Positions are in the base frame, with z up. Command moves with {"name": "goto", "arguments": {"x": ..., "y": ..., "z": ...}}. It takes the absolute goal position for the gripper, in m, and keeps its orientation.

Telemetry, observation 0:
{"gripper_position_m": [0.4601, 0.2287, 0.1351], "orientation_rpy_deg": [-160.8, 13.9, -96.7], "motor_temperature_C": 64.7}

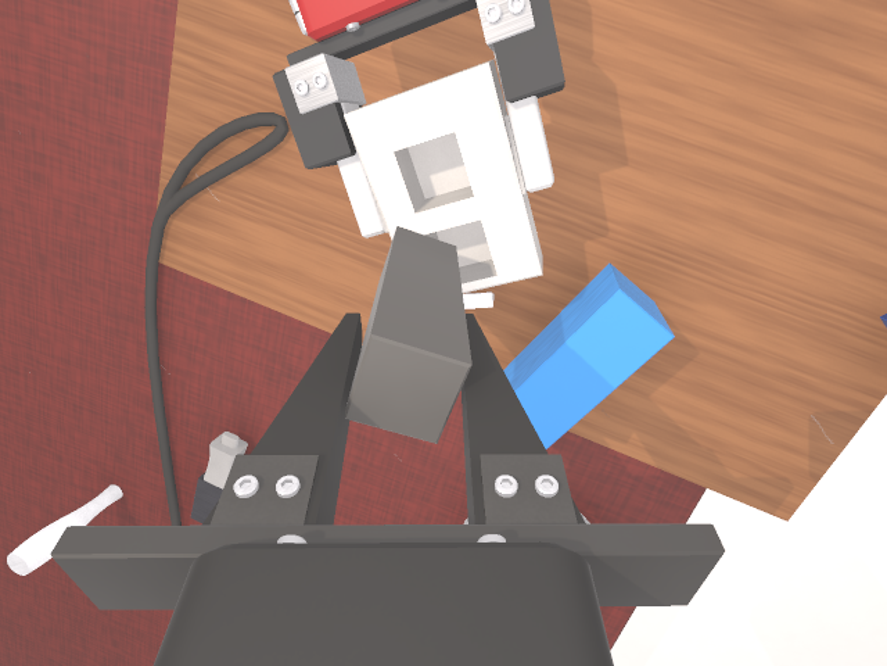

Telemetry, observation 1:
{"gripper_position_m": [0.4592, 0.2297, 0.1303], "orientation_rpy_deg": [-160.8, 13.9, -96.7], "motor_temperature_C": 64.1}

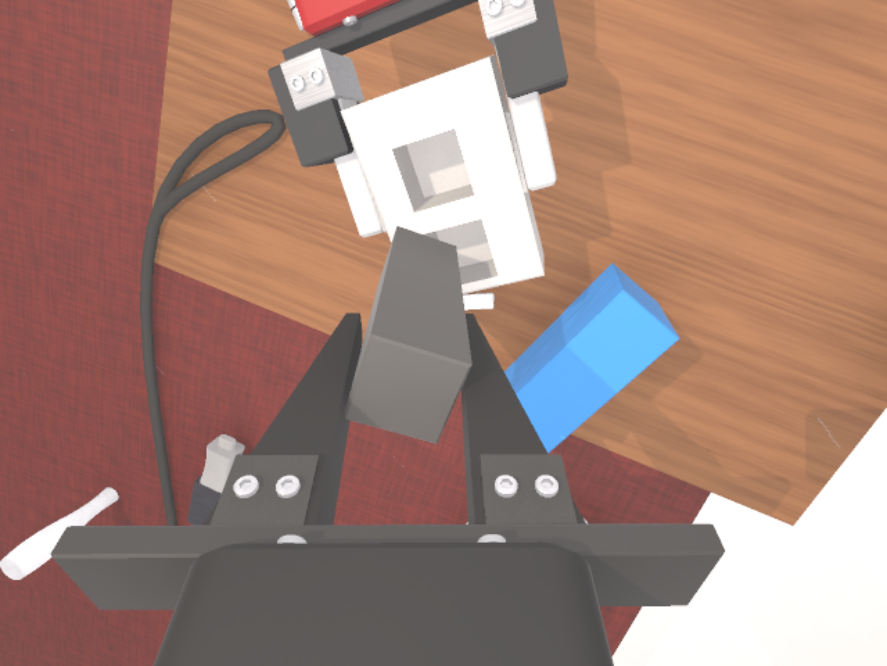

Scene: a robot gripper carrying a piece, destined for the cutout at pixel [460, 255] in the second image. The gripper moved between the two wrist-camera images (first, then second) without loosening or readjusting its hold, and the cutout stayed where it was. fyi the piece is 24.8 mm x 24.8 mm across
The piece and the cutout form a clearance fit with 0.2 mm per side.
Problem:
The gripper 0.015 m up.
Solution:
{"name": "goto", "arguments": {"x": 0.4592, "y": 0.2297, "z": 0.1453}}
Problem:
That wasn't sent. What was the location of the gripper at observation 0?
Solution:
[0.4601, 0.2287, 0.1351]
